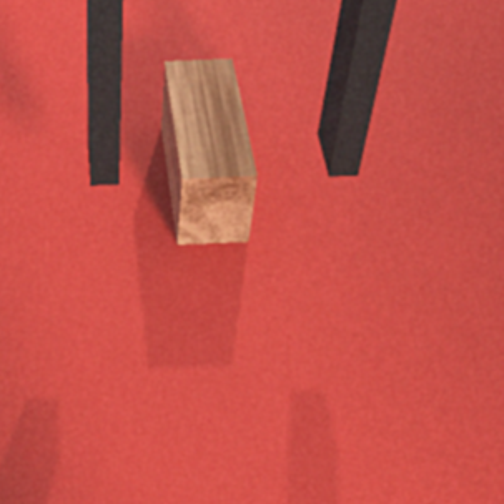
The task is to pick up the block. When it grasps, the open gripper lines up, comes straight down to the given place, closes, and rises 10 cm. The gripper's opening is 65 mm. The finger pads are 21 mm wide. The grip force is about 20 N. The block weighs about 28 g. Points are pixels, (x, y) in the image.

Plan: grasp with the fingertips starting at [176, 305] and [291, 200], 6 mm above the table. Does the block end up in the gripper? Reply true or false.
false
